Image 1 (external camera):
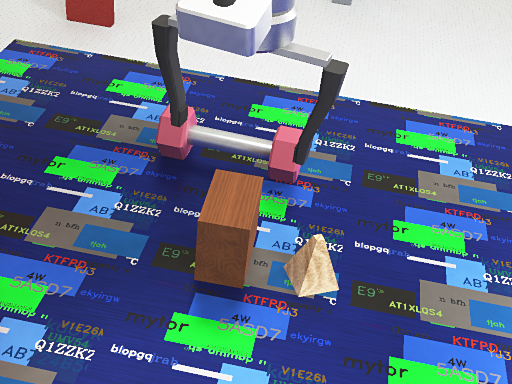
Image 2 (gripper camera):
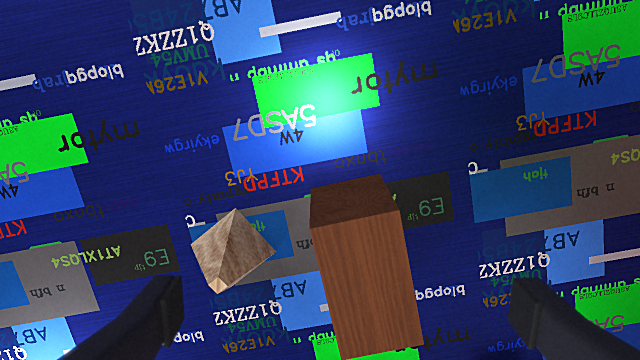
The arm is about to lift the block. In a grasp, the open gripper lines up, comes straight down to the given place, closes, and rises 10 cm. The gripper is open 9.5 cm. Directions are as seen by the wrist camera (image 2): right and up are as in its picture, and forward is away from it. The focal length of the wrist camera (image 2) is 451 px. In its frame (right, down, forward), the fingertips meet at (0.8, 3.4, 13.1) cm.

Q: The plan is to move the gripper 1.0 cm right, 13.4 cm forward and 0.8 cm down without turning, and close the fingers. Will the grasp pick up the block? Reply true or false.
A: true

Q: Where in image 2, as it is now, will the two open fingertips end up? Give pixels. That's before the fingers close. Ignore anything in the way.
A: (270, 250) and (431, 251)

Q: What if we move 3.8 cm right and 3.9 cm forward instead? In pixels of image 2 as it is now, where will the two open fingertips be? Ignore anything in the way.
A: (316, 269) and (566, 271)
